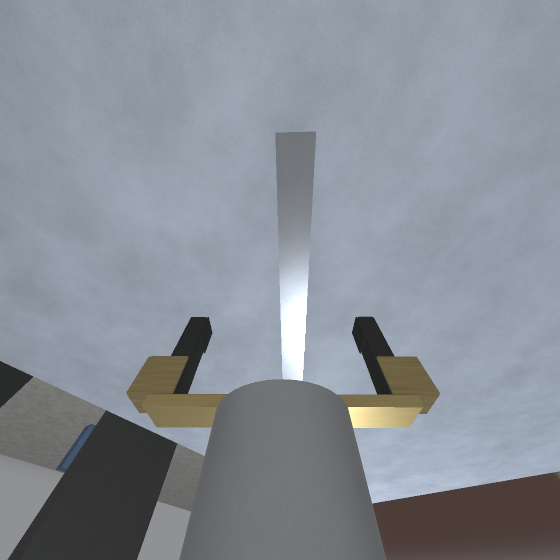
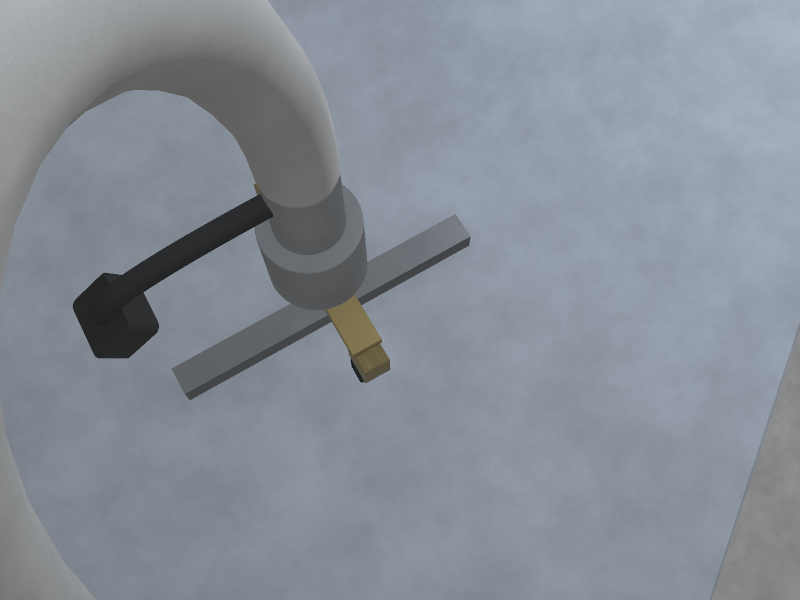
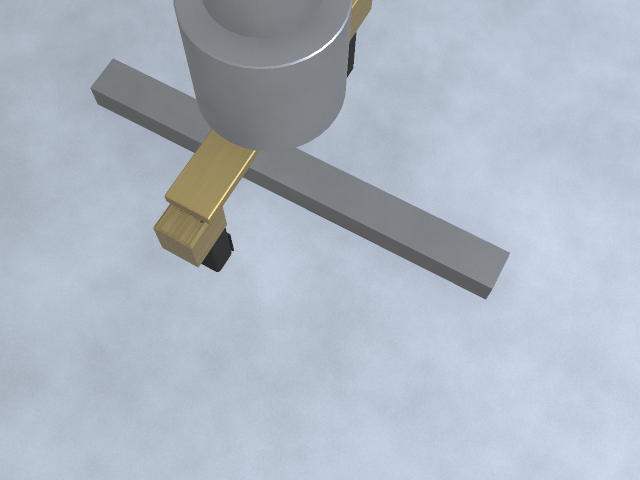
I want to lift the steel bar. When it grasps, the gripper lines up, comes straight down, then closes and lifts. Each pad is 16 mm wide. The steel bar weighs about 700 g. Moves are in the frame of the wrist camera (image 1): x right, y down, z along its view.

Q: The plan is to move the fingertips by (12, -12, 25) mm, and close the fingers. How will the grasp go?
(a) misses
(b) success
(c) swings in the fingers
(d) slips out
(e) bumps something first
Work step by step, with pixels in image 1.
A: Open fingertips: (234, 304) and (357, 304)
Their height above the table: 13 mm
Way in: clear.
The fingers overlap it by 4 mm from their tips.
Width at the pads: 21 mm
Once gripped, the pads press on it head-on.
Weight: about 700 g
Center of mass: (293, 300), 1 mm horizontally from the middle of where it's gripped
The pads can hold that.
Answer: b
